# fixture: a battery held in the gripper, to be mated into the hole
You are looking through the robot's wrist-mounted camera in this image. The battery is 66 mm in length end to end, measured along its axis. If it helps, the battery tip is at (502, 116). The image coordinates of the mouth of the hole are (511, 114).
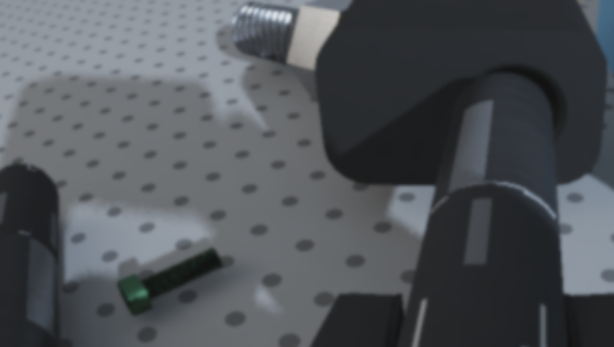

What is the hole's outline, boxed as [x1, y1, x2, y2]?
[462, 69, 560, 156]

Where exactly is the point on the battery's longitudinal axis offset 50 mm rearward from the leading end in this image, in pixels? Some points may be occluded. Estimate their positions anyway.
(486, 311)

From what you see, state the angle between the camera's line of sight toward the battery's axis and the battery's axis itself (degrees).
28°

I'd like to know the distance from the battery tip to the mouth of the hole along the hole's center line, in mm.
8.2 mm

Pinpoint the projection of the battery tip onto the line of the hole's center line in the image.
(513, 134)

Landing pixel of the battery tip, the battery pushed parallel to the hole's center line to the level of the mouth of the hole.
(501, 97)

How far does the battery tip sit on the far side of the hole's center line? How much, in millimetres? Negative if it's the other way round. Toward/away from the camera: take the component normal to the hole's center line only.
-4.1

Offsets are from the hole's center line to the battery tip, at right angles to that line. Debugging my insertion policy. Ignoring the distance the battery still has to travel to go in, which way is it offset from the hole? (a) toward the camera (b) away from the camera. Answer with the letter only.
a

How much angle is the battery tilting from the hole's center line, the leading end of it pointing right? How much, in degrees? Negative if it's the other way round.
4

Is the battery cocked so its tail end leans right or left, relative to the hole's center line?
left

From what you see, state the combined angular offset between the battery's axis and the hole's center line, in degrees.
4°
